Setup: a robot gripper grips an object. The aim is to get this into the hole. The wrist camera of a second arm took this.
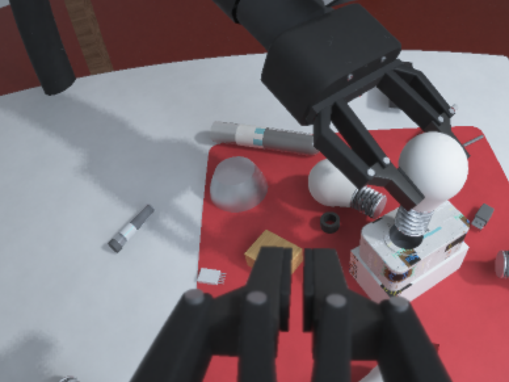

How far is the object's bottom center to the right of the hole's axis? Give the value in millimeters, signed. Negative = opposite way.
1.0

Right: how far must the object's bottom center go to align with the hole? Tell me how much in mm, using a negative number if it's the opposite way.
-1.0

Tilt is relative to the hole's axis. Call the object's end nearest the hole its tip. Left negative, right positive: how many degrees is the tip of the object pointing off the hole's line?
-6.5°

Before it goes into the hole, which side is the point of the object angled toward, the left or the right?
It's angled toward the left.

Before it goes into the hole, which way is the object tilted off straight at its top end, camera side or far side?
Far side

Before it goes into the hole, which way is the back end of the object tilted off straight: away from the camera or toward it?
The back end is tilted 9.7° away from the camera.
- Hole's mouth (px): [406, 235]
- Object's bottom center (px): [410, 225]
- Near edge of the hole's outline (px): [402, 248]
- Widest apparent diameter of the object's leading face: 31 px
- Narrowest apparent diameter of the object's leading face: 20 px
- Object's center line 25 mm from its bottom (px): [419, 200]
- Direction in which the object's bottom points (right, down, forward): [-0.14, 0.68, 0.71]
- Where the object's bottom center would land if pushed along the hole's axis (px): [408, 233]
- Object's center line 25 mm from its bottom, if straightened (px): [415, 203]
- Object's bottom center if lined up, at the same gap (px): [408, 226]
